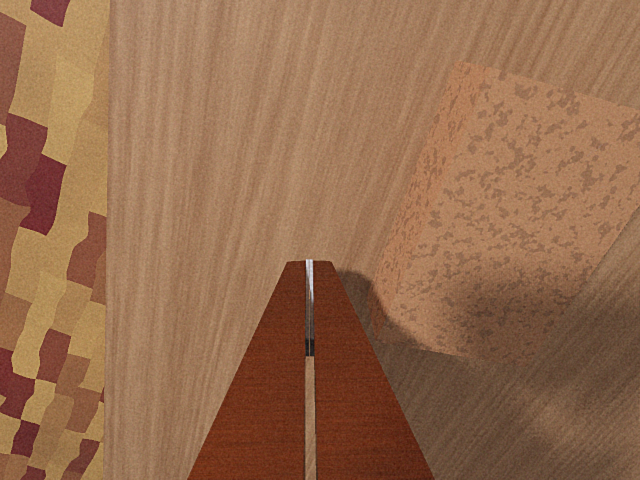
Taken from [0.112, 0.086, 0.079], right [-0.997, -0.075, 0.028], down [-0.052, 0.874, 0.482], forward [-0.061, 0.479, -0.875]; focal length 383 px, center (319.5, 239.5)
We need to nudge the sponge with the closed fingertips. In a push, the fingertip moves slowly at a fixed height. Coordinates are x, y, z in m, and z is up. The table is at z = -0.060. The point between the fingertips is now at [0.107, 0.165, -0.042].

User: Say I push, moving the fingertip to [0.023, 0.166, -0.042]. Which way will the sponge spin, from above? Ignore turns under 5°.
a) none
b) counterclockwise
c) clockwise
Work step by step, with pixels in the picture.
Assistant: The push goes from [309, 267] to [523, 280].
In the picture, it goes mostly right.
The center of mass is at [494, 230]. Projected to the push's height, it's at [499, 235].
The push's line passes below the center of mass.
Pushing right, below the center of mass, turns it counterclockwise.
Answer: b
